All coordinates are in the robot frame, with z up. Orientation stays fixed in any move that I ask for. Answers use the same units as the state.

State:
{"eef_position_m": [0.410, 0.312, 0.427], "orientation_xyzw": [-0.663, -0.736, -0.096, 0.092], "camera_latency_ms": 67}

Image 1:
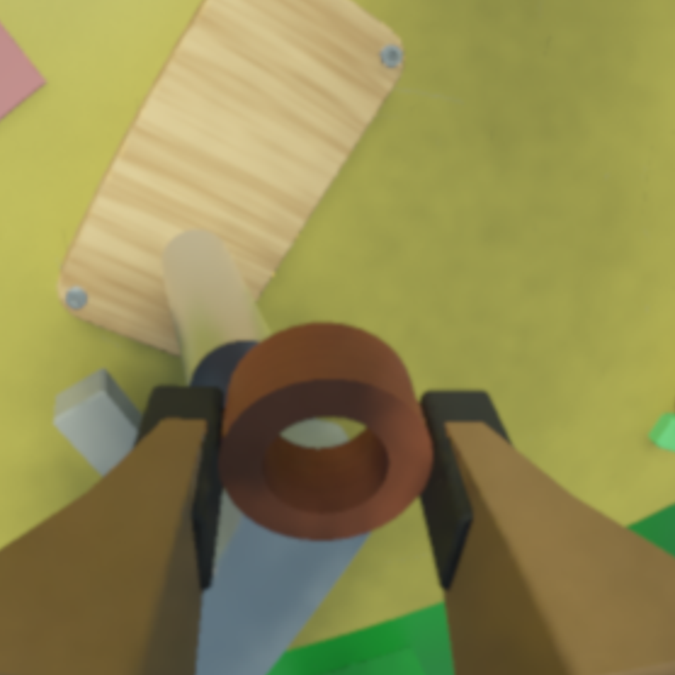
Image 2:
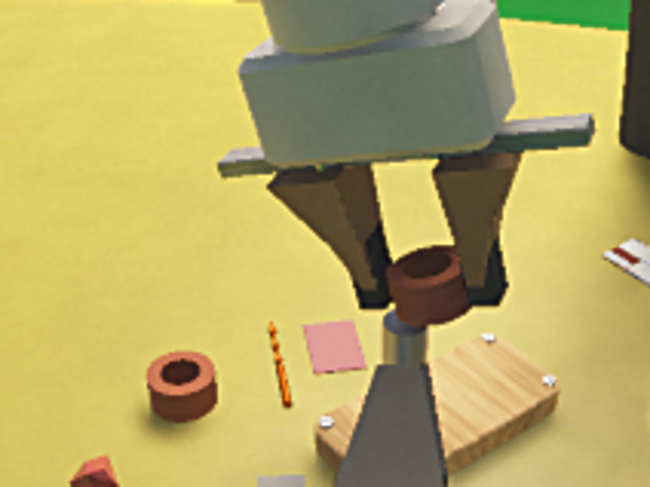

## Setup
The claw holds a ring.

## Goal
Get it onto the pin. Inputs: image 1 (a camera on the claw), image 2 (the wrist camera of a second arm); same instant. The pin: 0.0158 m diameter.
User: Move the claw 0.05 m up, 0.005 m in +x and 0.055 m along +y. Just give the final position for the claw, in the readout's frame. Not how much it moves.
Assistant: [0.415, 0.367, 0.477]
